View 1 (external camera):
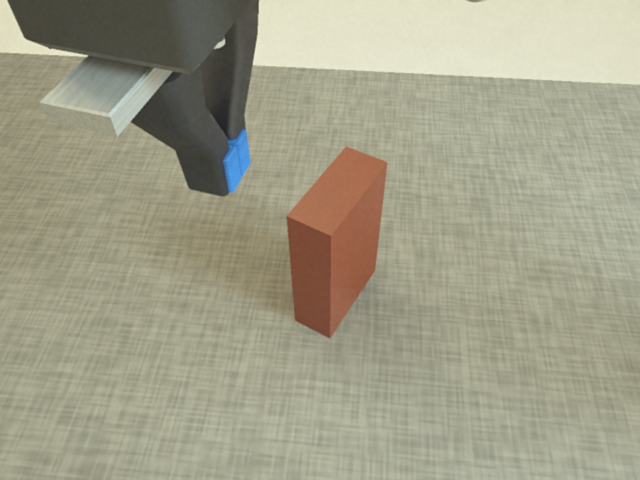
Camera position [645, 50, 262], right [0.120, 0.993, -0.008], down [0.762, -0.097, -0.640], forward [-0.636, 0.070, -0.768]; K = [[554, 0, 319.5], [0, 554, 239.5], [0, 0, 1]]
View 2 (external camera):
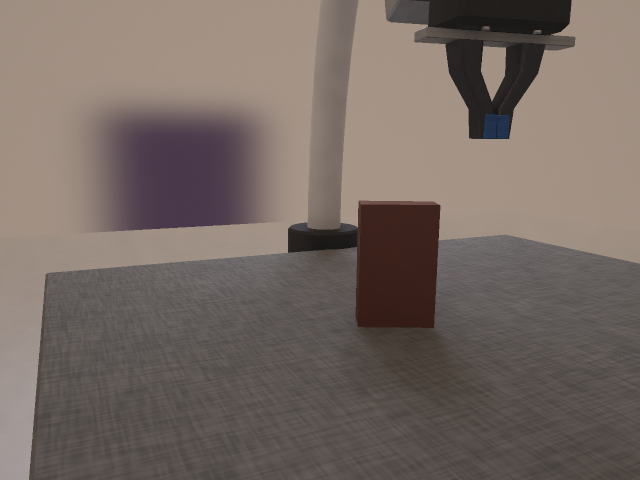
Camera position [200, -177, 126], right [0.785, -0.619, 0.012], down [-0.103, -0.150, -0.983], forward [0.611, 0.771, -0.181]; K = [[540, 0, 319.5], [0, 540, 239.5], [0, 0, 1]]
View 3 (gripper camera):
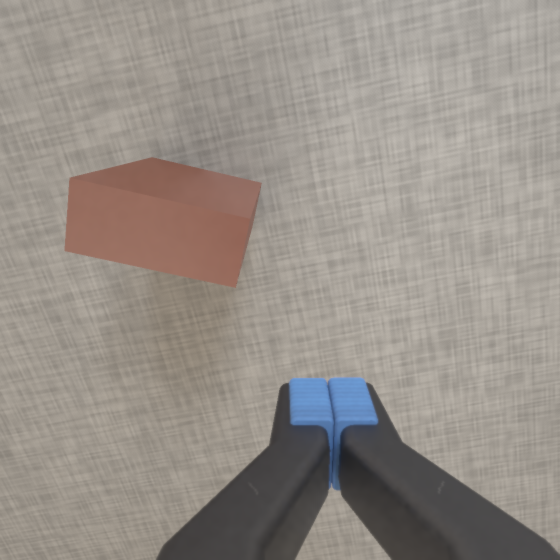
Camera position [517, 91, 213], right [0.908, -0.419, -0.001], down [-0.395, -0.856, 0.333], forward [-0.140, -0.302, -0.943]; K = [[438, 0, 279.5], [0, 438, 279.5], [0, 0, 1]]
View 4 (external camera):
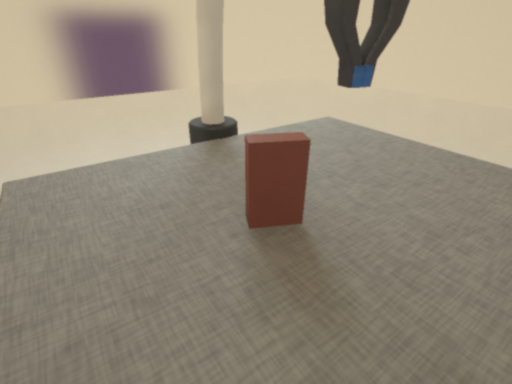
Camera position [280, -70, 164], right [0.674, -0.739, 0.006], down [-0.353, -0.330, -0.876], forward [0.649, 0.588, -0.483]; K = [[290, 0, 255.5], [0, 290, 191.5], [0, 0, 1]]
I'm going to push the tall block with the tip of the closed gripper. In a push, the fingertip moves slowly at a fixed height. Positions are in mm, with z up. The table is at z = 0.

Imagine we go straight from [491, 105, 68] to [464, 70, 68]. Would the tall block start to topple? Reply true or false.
true
